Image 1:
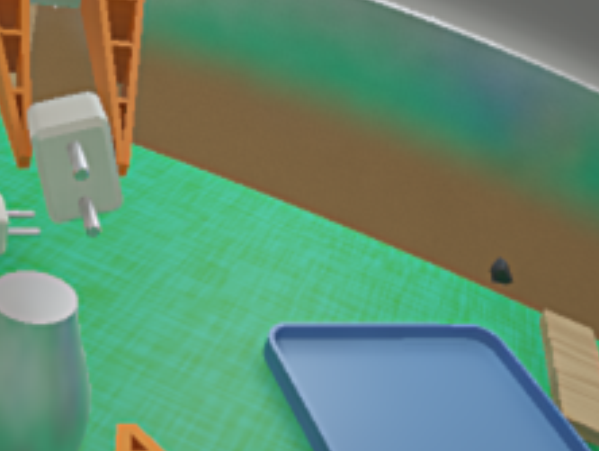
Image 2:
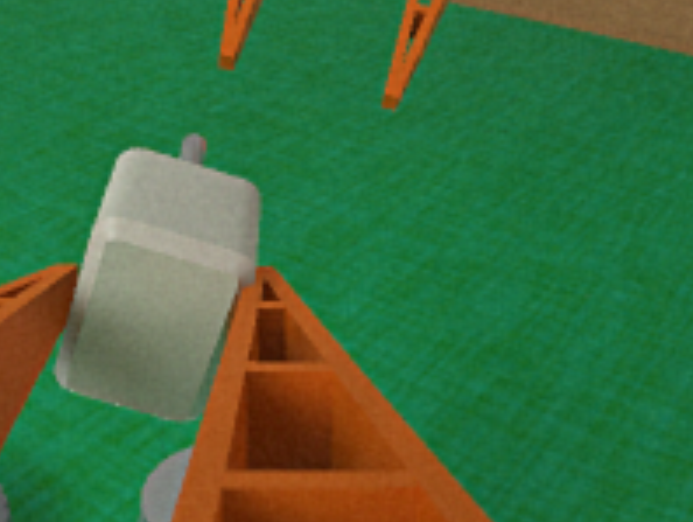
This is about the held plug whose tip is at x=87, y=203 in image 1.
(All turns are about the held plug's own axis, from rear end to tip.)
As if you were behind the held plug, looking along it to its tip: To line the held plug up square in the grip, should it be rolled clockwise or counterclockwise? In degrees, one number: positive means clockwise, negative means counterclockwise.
-19
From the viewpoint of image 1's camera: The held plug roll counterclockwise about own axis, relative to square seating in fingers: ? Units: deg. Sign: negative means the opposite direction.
19
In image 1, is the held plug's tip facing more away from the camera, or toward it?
toward
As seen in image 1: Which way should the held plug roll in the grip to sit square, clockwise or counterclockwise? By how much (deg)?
clockwise, 19 degrees
